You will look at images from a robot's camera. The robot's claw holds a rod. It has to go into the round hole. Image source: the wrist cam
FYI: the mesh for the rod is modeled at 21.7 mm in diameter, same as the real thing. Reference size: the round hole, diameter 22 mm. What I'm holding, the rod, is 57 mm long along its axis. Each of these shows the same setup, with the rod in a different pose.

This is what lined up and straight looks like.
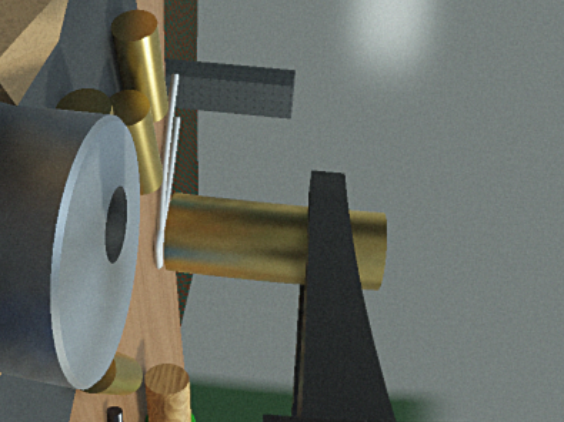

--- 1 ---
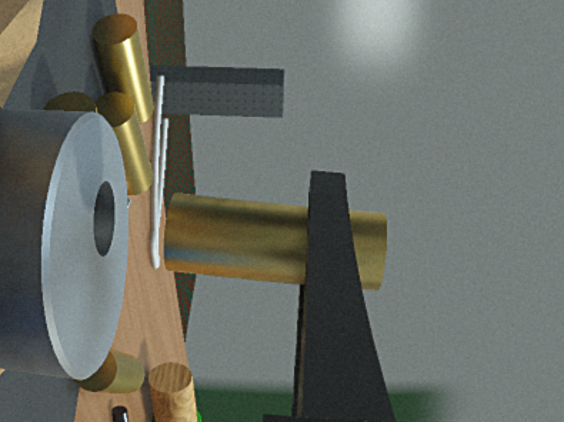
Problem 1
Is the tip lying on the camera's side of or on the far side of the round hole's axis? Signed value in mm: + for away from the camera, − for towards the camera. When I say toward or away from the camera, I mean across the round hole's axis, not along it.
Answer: -5
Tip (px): (172,231)
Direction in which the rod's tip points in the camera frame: [-1.00, -0.09, -0.02]

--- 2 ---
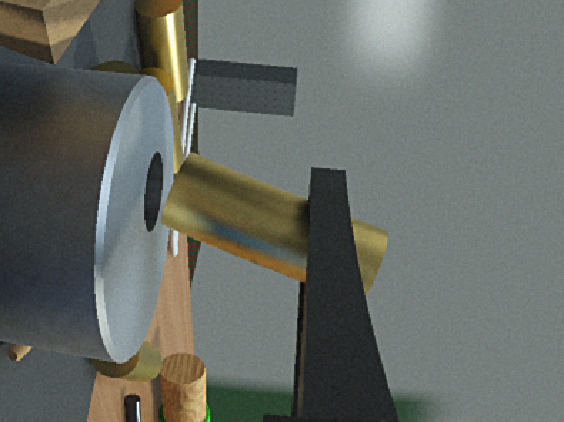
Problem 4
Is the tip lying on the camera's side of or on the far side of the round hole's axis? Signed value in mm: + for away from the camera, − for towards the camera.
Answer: 4
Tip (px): (177,188)
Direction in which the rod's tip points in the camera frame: [-0.93, -0.37, -0.01]

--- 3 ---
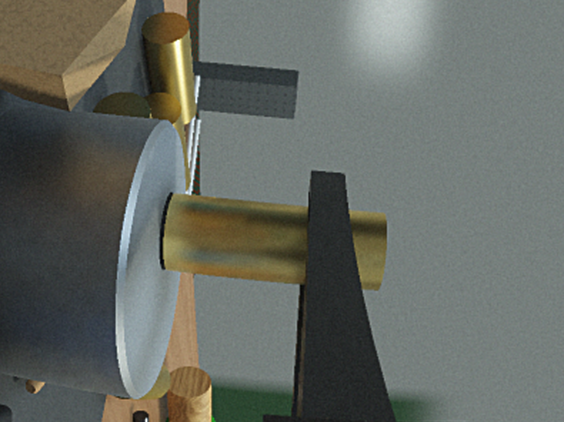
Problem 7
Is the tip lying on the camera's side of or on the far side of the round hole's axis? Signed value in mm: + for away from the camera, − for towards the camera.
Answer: 0
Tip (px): (172,231)
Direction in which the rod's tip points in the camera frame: [-1.00, -0.09, -0.02]

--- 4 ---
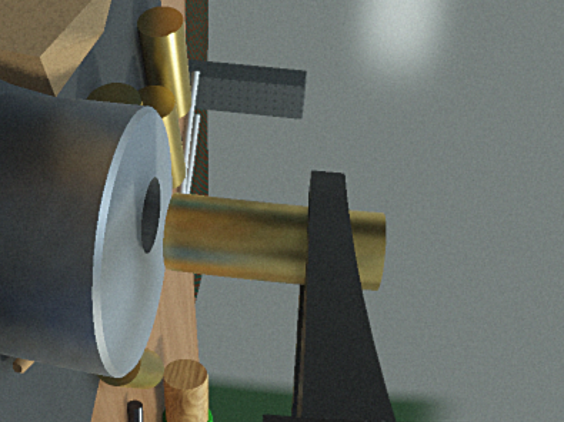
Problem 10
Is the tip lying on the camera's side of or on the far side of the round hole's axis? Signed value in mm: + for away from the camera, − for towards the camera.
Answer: -3
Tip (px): (171,231)
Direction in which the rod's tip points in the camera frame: [-1.00, -0.09, -0.01]

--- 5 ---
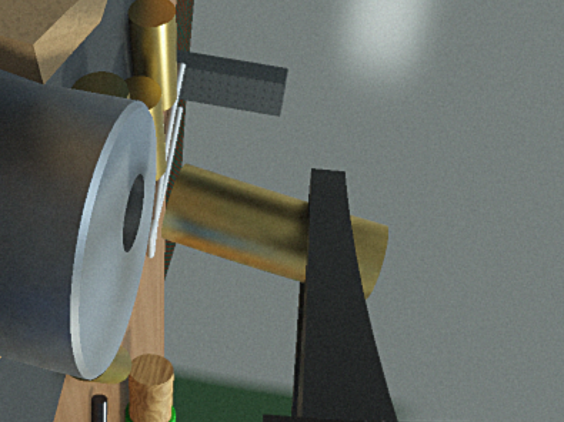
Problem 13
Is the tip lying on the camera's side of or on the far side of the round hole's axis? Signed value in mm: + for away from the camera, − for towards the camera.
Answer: 1
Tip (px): (174,200)
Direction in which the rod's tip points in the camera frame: [-0.95, -0.30, -0.02]

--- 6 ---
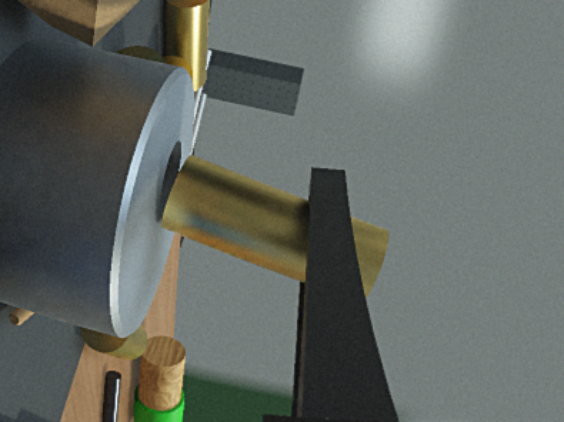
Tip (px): (176,191)
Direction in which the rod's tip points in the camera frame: [-0.93, -0.36, -0.02]

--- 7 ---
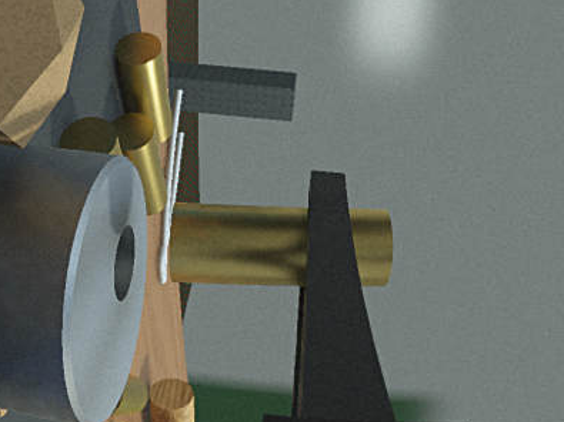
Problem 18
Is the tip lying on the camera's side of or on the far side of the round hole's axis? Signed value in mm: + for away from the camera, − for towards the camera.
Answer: -5
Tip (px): (173,242)
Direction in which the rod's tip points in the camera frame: [-0.99, -0.04, -0.11]
